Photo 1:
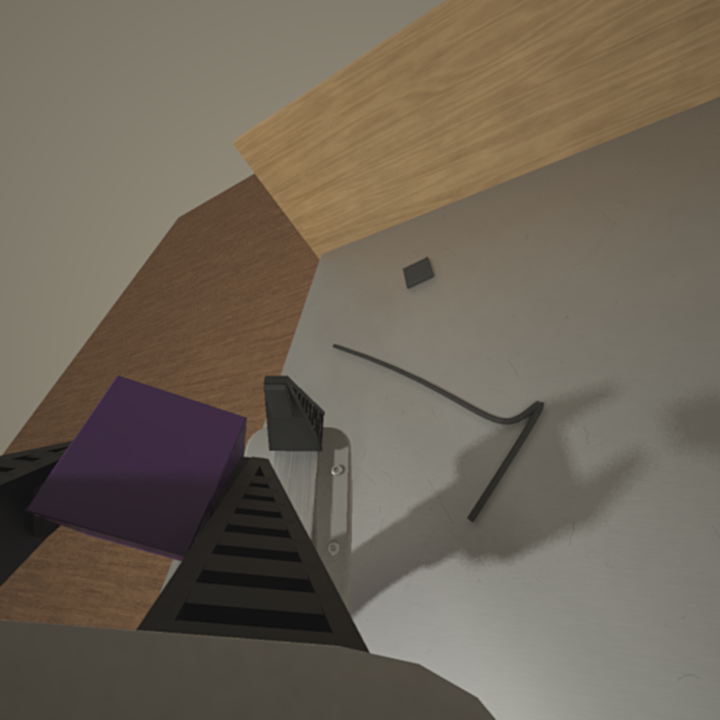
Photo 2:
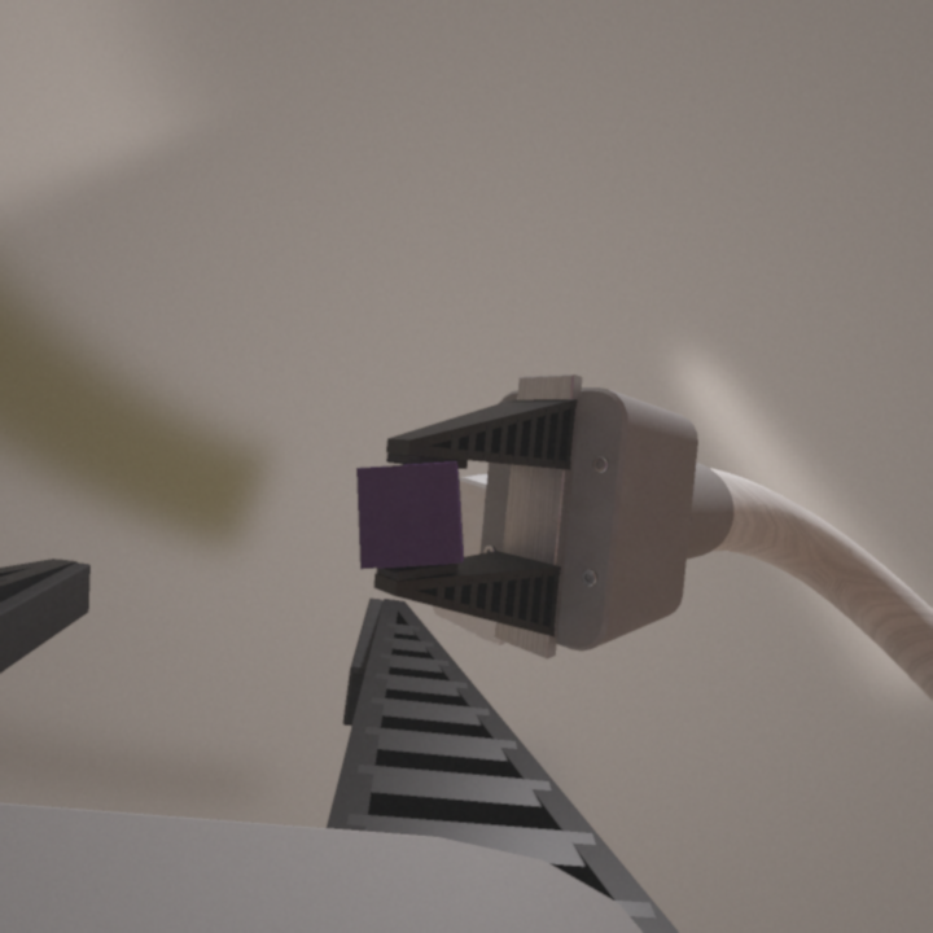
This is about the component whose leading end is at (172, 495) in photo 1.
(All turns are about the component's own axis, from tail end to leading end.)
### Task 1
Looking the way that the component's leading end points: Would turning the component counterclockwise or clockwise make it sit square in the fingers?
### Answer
counterclockwise
